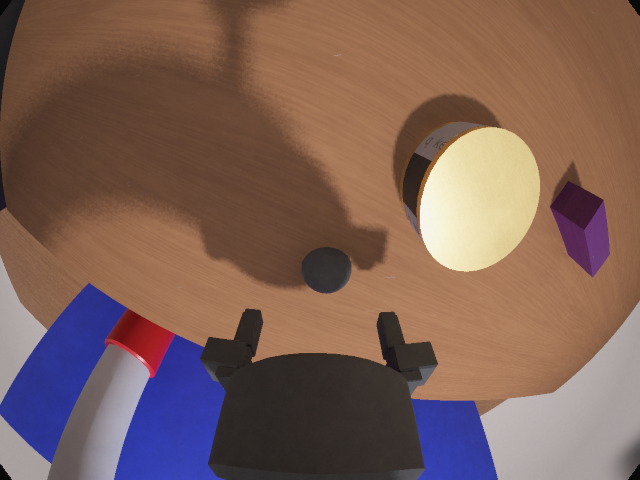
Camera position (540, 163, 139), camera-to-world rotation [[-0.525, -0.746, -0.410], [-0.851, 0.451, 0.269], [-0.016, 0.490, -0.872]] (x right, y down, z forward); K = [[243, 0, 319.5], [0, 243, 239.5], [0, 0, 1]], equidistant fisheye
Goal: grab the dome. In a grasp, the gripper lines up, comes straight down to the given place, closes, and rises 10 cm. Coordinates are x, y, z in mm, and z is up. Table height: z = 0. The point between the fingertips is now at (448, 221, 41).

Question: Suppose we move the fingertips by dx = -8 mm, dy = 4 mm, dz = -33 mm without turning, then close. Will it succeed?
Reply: No

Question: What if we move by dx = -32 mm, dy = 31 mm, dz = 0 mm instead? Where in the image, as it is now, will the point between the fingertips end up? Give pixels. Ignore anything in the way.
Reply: (305, 357)

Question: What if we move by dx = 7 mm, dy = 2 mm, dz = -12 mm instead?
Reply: (311, 299)

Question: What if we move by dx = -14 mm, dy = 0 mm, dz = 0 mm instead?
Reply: (331, 332)

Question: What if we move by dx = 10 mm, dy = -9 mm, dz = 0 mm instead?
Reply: (324, 303)

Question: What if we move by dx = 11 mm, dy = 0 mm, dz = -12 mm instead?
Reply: (310, 293)

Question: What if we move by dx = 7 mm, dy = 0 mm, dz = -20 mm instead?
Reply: (314, 289)

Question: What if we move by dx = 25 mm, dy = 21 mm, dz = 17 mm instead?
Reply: (261, 327)
